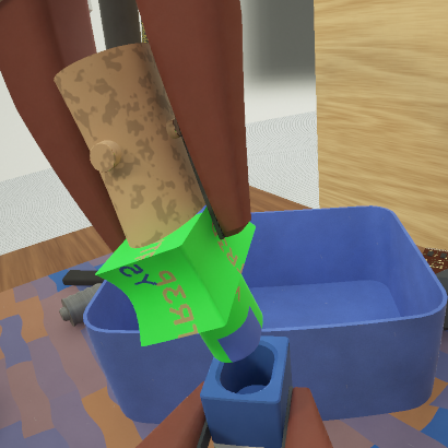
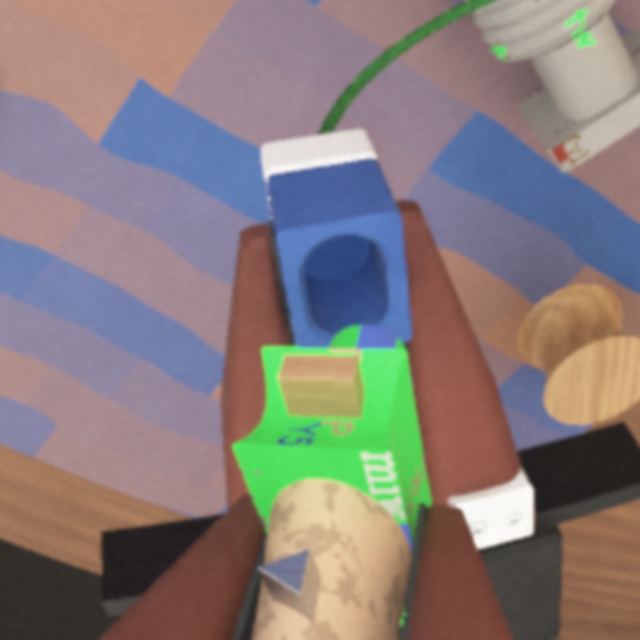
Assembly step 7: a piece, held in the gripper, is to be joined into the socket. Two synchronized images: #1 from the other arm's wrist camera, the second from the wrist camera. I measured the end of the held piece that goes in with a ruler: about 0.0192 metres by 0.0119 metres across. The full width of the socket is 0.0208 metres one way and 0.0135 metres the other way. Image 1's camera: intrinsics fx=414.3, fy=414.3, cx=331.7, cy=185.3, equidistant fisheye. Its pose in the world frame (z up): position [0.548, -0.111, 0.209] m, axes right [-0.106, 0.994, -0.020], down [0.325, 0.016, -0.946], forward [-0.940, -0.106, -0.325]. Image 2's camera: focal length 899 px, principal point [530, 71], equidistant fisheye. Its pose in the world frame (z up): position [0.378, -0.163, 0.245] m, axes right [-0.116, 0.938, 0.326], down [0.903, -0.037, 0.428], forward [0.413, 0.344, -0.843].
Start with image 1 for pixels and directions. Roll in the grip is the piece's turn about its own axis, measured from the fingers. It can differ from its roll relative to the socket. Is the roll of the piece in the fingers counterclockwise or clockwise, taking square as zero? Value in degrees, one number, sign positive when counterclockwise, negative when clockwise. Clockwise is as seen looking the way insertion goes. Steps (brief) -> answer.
Across its tip, its midline runs from [219, 341] to [261, 330]
Square in the fingers, that would run from [219, 341] to [261, 331]
So it's rolled about 2° counterclockwise
Answer: 2

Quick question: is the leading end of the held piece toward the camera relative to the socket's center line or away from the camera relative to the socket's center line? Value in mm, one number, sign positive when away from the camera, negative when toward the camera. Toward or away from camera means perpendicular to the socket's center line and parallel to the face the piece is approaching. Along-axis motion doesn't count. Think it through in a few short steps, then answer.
Image 1: tip at [240, 336], socket at [247, 364]
Image 2: tip at [372, 367], socket at [348, 291]
Let g be the gap along the axis, d the offset away from image 1's camera, and s the offset to the right in image 1
s ≈ -0.8 mm
In image 1 it looks 6.9 mm out along the axis: 0.76 g + 0.65 d = 6.9
In image 2 it looks 12.4 mm out along the axis: 0.61 g - 0.78 d - 0.11 s = 12.4
Solving: g = 13.5 mm, d = -5.2 mm
Answer: -5.2

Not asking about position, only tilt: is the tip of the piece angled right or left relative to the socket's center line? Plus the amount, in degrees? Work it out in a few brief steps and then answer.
Tip at [240, 336]
50 mm back along its center line: [139, 140]
If it were straight, that would be at [220, 121]
The difference has a component of 83.5 px left
At about 4.98 px/mm, that's 83.5 / 4.98 = 16.8 mm
Its back end leans asin(16.8 / 50) = 20° that way, so its tip points right
Answer: right, 20°

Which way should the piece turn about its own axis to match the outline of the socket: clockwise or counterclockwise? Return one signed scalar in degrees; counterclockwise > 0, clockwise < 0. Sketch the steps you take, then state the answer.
Across its tip, its midline runs from [219, 341] to [261, 330]
Matched to the socket, that would run from [219, 341] to [261, 331]
So it's rolled about 2° counterclockwise
Answer: -2
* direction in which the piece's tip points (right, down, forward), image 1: [0.33, 0.89, 0.31]
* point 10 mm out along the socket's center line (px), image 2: [360, 329]
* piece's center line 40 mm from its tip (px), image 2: [335, 590]
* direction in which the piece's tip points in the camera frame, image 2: [-0.01, -0.45, 0.89]
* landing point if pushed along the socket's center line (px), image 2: [355, 315]
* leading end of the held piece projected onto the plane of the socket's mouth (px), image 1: [246, 377]
